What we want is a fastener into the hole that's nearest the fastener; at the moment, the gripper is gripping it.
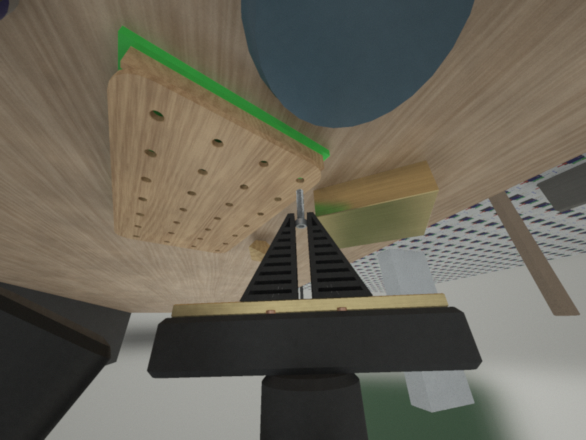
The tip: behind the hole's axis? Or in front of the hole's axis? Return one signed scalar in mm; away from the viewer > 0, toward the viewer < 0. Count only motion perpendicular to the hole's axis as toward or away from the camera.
-1.4
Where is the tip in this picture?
(299, 190)
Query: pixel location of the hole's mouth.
(300, 180)
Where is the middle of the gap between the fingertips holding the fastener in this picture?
(300, 218)
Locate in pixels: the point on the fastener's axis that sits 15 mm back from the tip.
(300, 209)
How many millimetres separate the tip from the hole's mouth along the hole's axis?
9.8 mm
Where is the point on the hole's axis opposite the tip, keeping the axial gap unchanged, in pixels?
(300, 191)
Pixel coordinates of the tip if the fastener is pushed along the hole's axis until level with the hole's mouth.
(299, 179)
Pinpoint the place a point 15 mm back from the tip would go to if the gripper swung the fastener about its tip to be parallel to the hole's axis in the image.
(300, 209)
